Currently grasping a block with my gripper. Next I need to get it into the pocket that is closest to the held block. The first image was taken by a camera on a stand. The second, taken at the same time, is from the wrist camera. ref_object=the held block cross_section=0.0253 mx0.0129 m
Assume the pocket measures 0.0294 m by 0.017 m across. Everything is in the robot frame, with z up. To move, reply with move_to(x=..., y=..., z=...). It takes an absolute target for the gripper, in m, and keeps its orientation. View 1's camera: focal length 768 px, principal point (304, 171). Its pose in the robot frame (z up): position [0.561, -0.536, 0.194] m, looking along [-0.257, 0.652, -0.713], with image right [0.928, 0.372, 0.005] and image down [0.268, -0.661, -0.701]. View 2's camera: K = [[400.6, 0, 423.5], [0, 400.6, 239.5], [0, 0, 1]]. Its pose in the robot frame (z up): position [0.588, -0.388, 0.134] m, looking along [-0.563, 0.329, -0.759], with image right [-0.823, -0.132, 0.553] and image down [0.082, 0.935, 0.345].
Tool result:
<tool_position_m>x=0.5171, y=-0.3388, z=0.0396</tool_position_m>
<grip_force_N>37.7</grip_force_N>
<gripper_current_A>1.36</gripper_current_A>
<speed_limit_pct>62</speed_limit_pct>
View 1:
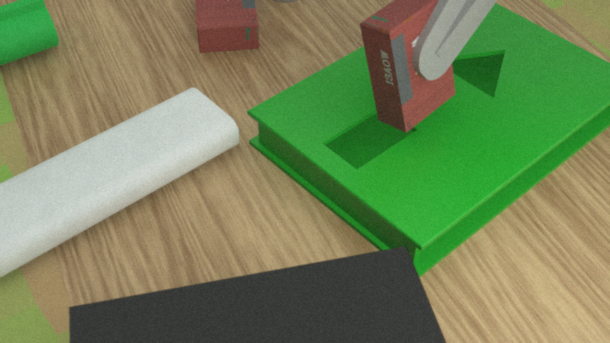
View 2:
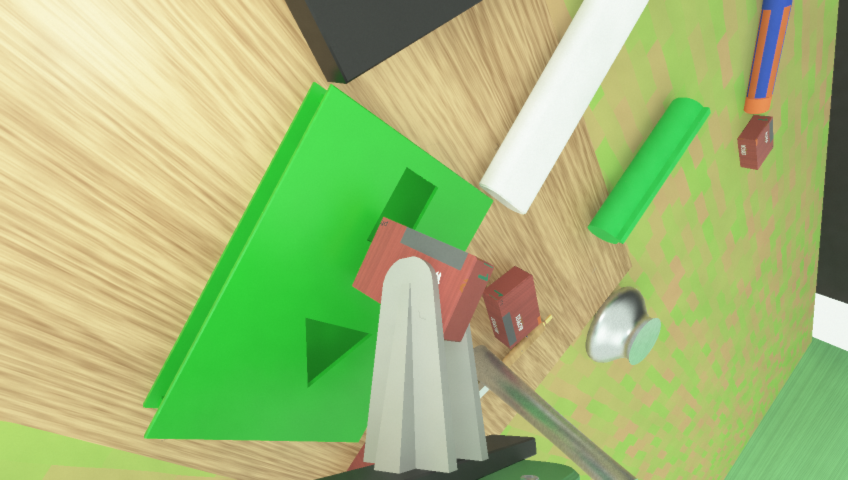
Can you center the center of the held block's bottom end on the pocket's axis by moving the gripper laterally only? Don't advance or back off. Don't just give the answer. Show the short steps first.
Now at x=0.5171, y=-0.3388, z=0.0396
Move by x=-0.0124, y=-0.0127, z=0.0000
x: 0.5171 - 0.0124 = 0.5047
y: -0.3388 - 0.0127 = -0.3515
z: 0.0396 + 0.0000 = 0.0396
Final answer: move_to(x=0.5047, y=-0.3515, z=0.0396)
